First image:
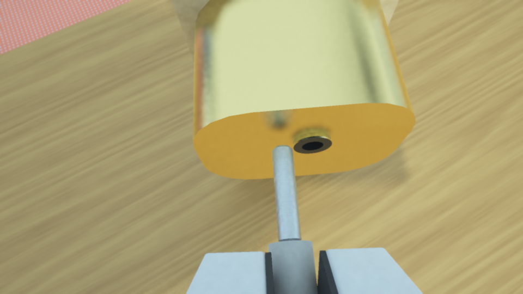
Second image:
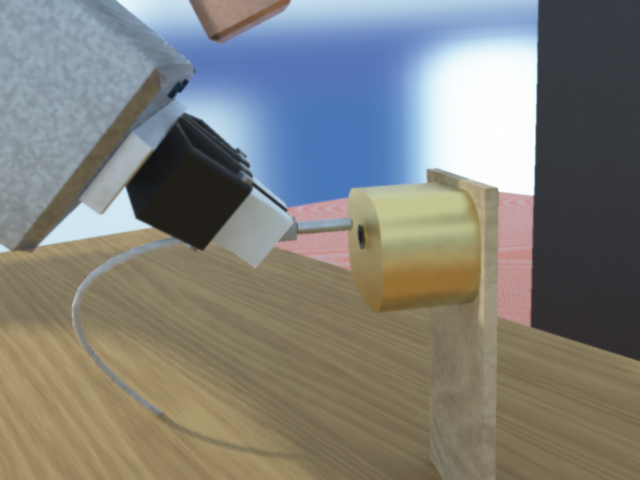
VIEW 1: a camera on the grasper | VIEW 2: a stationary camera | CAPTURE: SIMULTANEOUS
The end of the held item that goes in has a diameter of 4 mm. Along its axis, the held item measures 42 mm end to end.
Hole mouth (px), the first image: [312, 145]
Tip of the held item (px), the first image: [282, 147]
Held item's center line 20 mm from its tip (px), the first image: [291, 255]
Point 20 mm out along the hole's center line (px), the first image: [327, 247]
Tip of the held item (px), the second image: [352, 223]
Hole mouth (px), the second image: [360, 237]
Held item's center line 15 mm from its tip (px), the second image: [304, 227]
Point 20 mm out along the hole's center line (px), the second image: [296, 242]
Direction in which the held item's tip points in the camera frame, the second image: [0.99, -0.08, 0.14]
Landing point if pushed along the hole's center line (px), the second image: [355, 223]
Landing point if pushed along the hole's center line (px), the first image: [281, 142]

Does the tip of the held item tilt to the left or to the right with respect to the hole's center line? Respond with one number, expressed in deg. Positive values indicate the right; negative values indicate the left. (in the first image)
+1

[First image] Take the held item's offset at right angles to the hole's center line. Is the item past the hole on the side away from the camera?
No

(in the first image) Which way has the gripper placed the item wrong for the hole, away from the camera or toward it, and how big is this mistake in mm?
Toward the camera, 3.7 mm.

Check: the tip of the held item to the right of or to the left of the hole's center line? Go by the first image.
Left

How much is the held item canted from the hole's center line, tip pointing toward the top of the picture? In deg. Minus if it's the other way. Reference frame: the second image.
0
